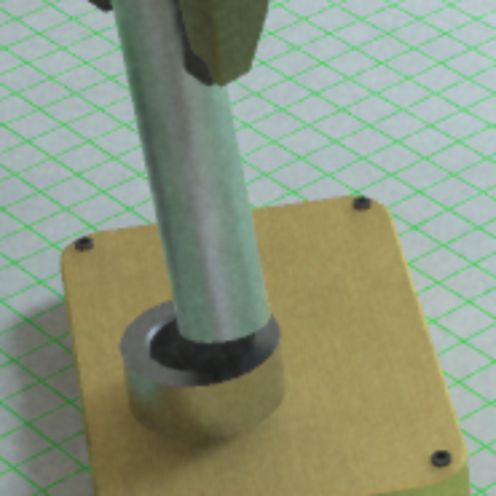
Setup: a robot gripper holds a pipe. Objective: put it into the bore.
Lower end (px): x=225, y=322
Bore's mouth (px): x=200, y=339
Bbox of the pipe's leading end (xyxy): [179, 302, 270, 342]
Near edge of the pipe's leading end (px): x=227, y=340
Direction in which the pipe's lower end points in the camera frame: [0.10, 0.89, 0.44]
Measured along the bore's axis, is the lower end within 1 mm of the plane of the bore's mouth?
No
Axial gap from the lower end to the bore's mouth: 5.1 mm
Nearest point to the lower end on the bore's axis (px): x=197, y=317
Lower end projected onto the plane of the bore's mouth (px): x=227, y=343
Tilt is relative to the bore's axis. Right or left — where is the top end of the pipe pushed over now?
It is pushed over to the left.
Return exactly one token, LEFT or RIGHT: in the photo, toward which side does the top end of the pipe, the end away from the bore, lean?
LEFT
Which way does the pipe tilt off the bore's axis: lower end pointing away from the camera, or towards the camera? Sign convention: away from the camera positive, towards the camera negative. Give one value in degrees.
-11.0
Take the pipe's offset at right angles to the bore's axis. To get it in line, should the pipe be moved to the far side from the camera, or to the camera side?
To the far side from the camera, 2.6 mm.
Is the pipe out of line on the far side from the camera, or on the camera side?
On the camera side, 2.6 mm.
